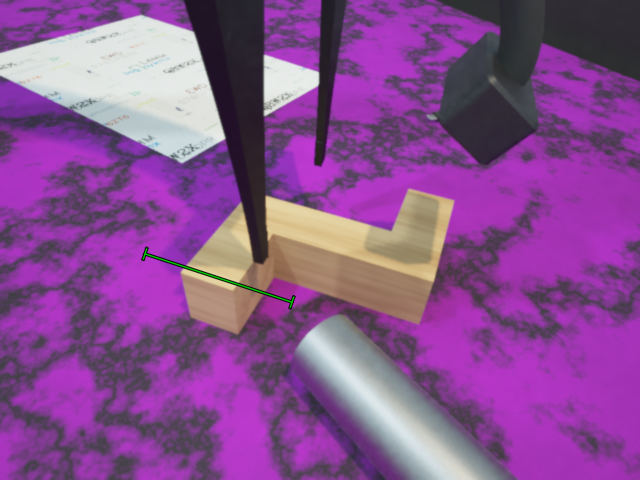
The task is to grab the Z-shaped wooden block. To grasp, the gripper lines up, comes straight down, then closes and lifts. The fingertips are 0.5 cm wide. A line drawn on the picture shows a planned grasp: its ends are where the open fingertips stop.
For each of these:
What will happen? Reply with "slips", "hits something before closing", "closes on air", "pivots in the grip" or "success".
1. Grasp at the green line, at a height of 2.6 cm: success
